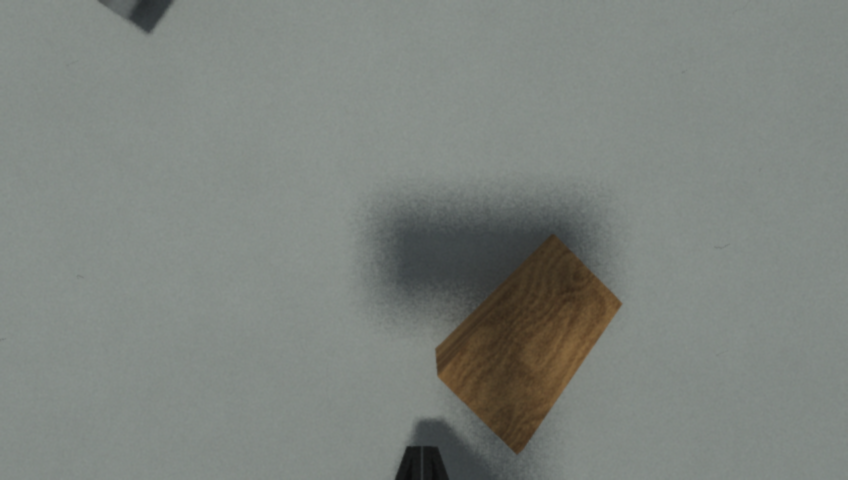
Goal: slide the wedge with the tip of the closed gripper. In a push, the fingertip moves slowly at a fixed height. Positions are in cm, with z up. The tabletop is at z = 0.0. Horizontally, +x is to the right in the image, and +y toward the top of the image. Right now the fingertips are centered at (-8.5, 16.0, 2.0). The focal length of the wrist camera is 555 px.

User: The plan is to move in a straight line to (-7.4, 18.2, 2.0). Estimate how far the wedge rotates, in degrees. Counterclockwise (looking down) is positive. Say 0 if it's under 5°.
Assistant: -21

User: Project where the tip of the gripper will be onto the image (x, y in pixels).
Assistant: (470, 379)

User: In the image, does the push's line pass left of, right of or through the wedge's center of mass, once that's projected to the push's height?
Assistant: Left of it
